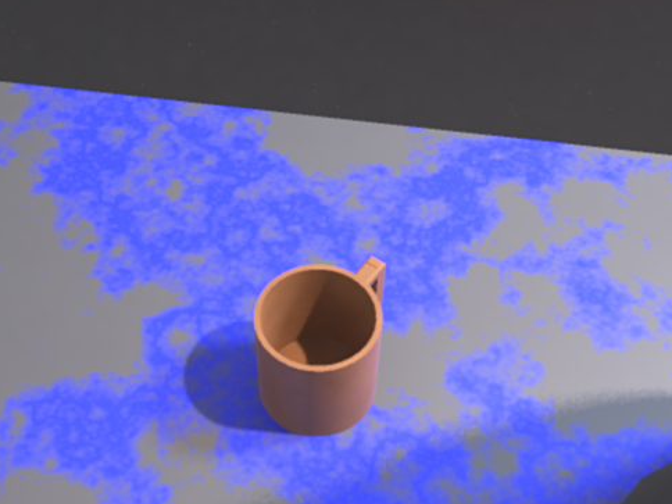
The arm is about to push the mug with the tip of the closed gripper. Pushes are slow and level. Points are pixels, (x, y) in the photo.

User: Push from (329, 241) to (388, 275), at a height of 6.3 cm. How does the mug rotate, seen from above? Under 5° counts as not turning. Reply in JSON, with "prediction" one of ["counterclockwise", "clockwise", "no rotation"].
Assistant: {"prediction": "clockwise"}
